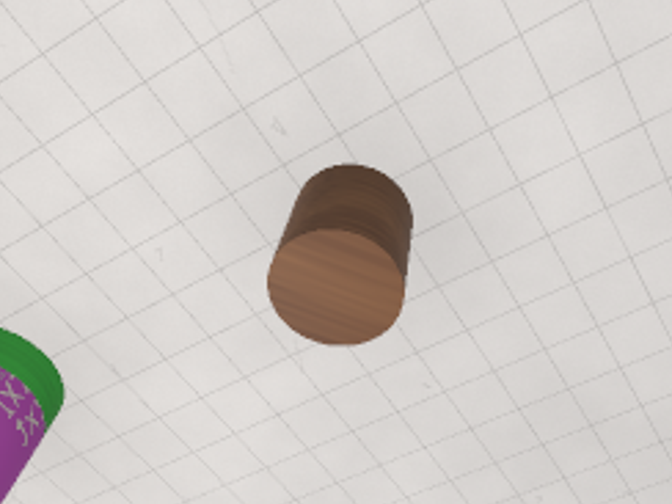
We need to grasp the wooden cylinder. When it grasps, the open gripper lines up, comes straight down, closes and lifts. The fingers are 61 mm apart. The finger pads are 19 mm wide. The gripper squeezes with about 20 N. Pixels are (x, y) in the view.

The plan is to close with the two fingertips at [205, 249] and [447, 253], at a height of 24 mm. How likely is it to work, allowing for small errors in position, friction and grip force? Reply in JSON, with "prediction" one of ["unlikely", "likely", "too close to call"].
{"prediction": "likely"}
